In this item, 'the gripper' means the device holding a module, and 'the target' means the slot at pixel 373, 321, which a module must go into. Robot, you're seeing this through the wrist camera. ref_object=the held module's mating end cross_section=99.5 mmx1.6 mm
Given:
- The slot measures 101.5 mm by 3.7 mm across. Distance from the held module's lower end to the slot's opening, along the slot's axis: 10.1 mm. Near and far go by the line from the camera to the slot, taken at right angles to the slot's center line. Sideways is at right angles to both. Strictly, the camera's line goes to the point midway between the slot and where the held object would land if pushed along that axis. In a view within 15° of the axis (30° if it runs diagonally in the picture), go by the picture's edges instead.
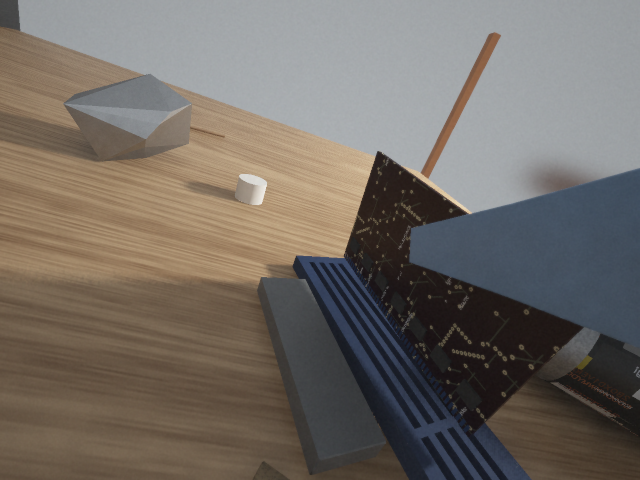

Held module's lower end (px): (390, 323)
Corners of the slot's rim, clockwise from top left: (328, 263), (333, 263), (445, 416), (439, 418)
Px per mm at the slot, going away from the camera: 1.1
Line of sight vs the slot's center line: 56°
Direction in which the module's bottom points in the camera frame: [-0.21, 0.82, 0.54]
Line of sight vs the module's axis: 48°
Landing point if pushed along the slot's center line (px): (381, 338)

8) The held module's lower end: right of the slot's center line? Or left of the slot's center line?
Right

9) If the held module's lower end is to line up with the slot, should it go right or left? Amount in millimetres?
Left, 7.5 mm

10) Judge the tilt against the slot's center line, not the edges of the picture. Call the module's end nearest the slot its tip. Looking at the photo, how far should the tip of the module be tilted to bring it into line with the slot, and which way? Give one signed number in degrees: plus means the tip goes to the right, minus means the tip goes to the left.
-2°

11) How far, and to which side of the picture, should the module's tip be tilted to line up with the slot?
2° to the left

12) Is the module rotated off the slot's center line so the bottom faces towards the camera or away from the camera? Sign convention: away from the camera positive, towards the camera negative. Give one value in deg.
9

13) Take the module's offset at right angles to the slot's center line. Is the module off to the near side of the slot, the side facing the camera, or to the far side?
near

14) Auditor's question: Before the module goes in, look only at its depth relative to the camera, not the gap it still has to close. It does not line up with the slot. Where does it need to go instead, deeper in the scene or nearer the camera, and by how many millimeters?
Deeper in the scene, 8.4 mm
